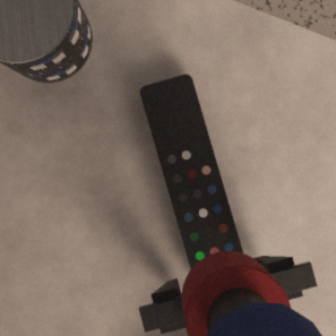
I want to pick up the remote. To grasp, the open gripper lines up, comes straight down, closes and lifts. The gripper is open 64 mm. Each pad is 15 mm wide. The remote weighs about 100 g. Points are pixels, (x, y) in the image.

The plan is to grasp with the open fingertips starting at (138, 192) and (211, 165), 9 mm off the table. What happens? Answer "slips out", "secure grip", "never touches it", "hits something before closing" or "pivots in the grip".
hits something before closing
